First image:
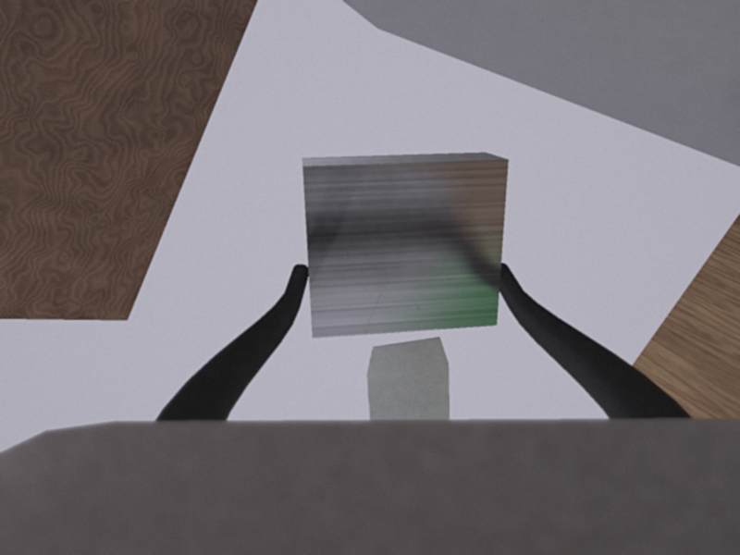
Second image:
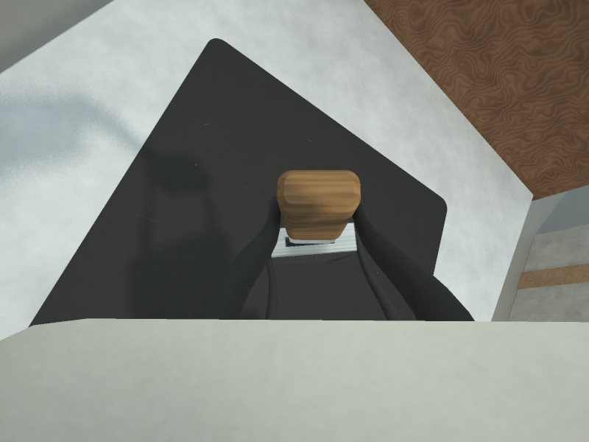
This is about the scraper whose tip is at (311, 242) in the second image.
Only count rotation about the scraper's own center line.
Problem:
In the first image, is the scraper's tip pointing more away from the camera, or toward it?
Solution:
Toward

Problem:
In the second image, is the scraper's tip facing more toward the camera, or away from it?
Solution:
Away
